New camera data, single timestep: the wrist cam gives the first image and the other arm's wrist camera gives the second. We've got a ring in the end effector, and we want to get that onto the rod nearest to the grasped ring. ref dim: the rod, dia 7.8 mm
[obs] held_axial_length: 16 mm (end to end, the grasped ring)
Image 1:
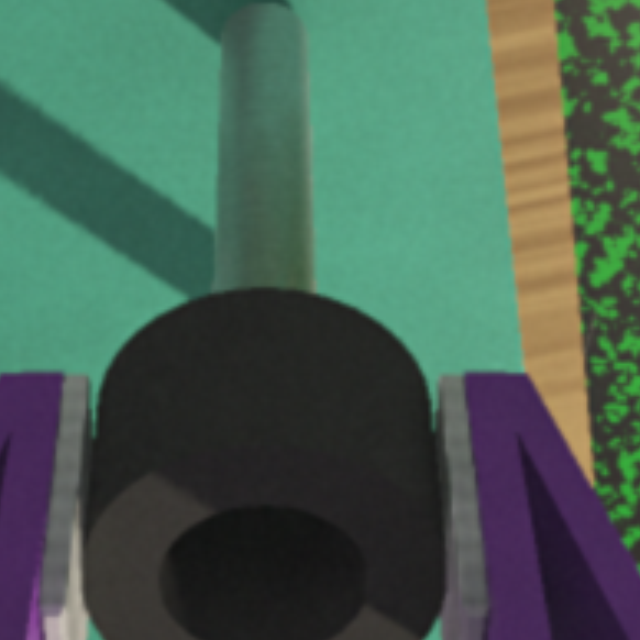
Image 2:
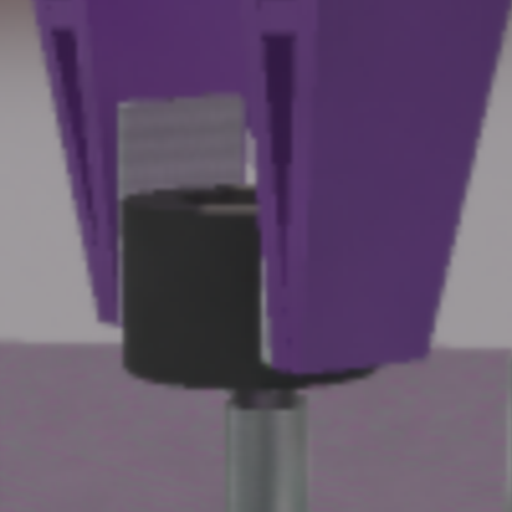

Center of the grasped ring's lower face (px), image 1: (264, 417)
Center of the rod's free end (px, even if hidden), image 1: (264, 417)
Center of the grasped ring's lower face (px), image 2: (250, 367)
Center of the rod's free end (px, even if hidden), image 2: (266, 385)
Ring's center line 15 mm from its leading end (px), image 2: (250, 204)
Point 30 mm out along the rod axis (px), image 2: (266, 56)
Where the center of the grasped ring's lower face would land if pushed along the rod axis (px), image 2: (251, 387)
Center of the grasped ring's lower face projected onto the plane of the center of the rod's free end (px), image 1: (264, 399)

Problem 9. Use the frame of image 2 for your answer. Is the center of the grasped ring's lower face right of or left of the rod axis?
Left

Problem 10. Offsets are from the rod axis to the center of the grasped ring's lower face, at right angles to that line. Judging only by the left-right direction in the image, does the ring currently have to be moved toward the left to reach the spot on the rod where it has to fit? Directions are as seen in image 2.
No

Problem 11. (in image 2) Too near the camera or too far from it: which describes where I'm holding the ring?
Too near the camera.

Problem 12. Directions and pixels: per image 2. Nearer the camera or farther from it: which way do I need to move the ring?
Farther from it.
